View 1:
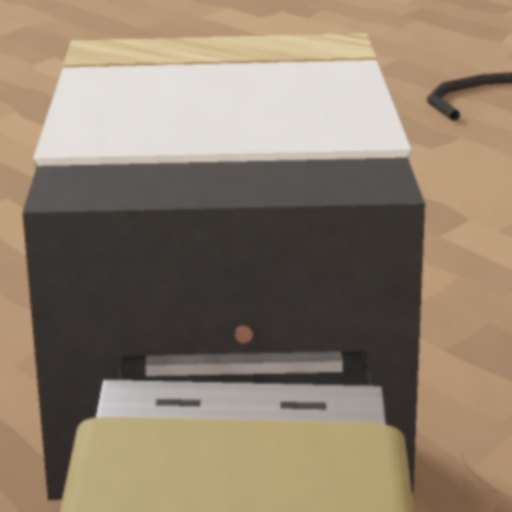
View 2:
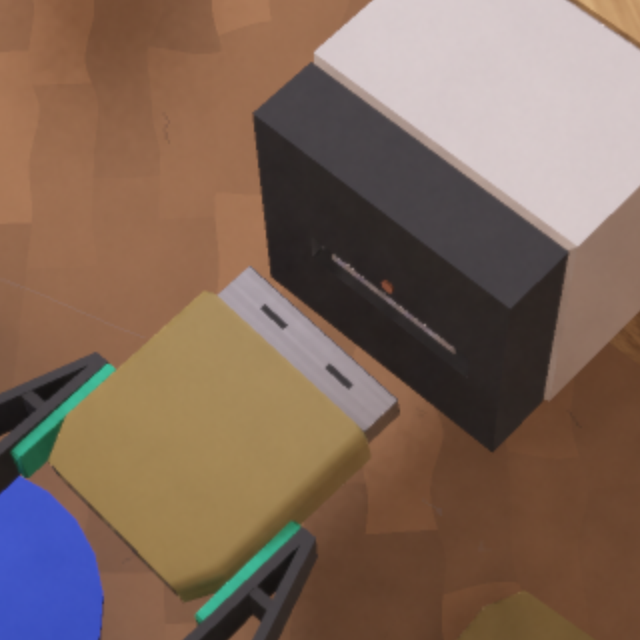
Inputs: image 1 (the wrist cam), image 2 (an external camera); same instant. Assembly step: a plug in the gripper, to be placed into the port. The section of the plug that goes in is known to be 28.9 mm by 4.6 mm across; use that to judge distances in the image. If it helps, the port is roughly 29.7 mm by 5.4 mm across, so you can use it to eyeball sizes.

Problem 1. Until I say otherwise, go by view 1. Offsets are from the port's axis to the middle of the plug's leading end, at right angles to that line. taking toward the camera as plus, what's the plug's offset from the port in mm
+6.1 mm
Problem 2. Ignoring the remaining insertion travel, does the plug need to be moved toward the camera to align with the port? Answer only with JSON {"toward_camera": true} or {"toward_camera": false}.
{"toward_camera": false}
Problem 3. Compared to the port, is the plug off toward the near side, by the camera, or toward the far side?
Toward the near side, 6.1 mm.
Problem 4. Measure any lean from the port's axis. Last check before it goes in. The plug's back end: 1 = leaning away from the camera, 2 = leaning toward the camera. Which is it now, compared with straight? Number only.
1
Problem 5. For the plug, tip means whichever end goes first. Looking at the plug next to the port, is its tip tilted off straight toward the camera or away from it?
Its tip is tilted off toward the camera.
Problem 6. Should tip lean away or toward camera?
away
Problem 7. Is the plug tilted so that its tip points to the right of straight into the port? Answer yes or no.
yes
